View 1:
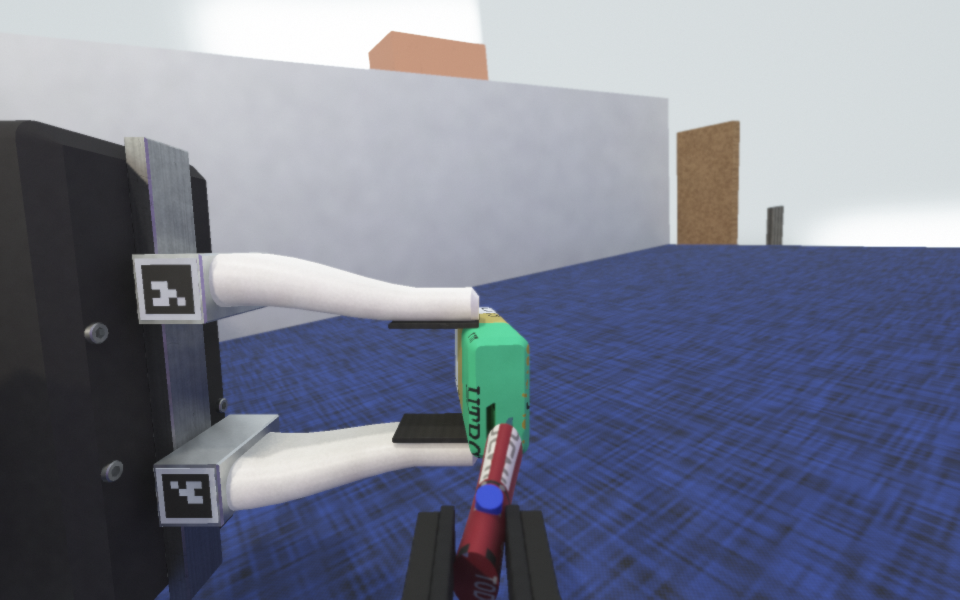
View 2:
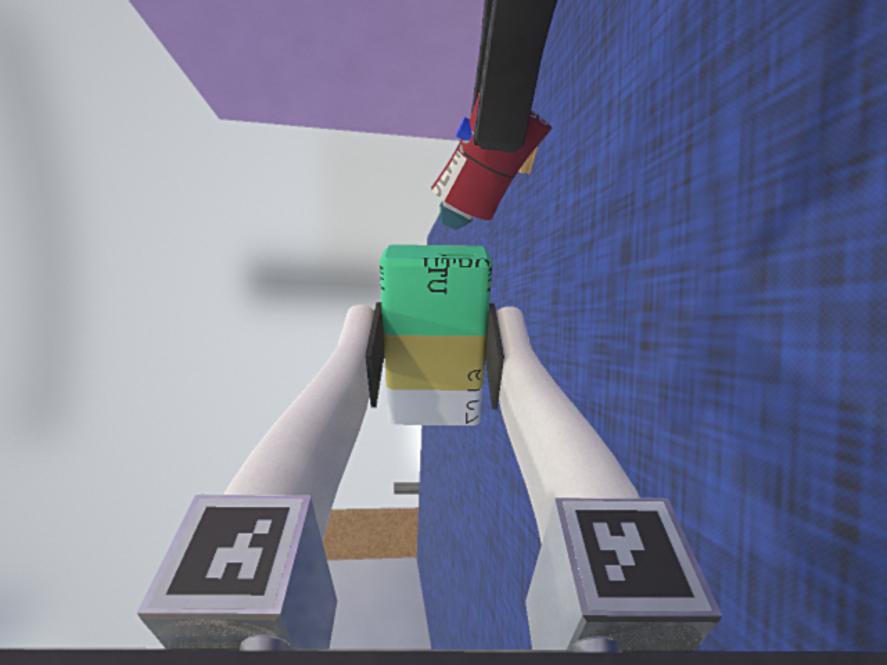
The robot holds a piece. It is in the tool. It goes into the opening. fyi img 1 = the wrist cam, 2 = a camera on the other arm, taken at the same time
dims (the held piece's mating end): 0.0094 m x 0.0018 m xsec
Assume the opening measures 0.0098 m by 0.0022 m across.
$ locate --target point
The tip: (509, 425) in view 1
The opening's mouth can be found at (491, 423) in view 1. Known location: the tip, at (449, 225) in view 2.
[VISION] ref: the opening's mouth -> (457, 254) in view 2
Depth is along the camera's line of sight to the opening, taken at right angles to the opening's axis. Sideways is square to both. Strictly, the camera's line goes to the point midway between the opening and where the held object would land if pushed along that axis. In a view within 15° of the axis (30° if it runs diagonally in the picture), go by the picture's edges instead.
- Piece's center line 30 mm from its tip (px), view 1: (479, 560)
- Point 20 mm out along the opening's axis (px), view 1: (505, 464)
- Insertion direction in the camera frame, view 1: [-0.12, -0.11, 0.99]
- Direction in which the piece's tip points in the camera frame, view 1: [0.22, -0.51, 0.83]
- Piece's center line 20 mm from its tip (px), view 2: (486, 161)
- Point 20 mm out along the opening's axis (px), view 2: (460, 176)
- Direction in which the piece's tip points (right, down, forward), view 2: [-0.42, 0.58, 0.70]
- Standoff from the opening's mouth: 0.007 m
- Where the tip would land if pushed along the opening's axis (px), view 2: (448, 250)
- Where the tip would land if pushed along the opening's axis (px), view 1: (504, 413)
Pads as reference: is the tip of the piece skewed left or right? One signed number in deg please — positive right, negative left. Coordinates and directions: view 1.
13
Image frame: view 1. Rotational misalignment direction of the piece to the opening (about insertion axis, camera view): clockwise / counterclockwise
clockwise
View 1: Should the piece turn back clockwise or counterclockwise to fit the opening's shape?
counterclockwise
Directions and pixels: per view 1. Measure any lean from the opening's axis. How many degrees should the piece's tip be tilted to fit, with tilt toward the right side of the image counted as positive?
-27°
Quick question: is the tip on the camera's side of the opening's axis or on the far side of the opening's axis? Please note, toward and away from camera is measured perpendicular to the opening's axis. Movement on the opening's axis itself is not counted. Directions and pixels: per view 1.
Camera's side
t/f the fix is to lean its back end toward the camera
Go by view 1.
true
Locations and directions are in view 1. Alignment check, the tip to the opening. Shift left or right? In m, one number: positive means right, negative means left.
-0.004
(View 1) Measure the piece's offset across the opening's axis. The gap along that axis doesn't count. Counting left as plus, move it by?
4 mm
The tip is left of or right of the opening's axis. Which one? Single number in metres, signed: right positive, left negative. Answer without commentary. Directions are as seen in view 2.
-0.002
